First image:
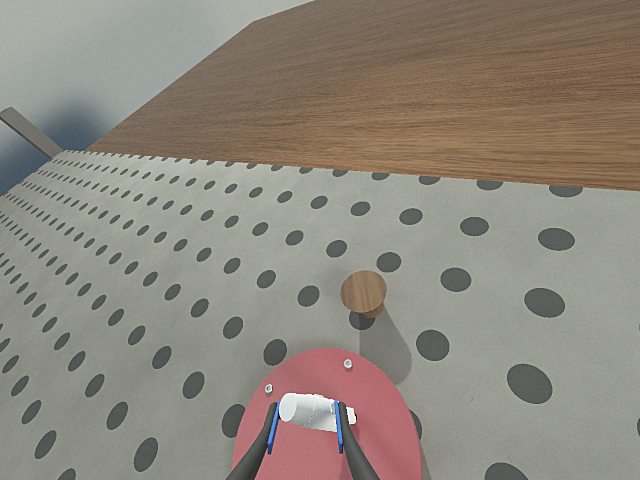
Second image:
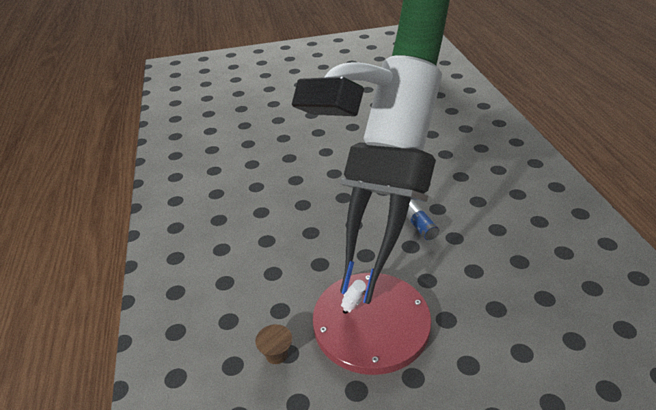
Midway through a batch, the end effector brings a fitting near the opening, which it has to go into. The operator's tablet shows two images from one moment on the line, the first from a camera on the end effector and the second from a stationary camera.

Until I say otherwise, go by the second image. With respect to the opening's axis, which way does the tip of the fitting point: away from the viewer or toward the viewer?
Away
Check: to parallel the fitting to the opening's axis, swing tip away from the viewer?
No
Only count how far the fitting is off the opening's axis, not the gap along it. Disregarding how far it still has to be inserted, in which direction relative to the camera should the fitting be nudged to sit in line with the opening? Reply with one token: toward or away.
toward
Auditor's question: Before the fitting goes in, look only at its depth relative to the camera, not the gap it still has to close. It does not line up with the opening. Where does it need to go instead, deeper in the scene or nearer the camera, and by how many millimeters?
Nearer the camera, 1 mm
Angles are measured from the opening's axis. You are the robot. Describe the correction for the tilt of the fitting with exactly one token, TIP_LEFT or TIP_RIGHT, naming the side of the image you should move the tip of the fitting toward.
TIP_RIGHT
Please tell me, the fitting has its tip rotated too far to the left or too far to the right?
Too far to the left.
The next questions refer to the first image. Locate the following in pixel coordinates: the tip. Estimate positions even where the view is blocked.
(352, 419)
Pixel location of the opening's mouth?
(352, 417)
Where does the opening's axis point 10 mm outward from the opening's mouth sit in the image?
(347, 414)
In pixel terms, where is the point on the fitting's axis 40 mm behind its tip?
(301, 409)
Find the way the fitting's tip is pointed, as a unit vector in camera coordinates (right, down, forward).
[0.65, 0.47, 0.59]
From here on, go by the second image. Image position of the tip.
(345, 309)
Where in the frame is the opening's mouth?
(345, 311)
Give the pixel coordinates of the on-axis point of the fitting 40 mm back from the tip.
(356, 290)
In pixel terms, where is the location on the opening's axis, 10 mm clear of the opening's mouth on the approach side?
(345, 304)
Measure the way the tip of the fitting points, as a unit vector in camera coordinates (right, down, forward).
[-0.21, 0.56, 0.81]
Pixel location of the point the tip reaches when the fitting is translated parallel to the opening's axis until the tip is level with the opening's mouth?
(345, 310)
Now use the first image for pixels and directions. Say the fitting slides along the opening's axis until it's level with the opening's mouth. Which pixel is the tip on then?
(353, 419)
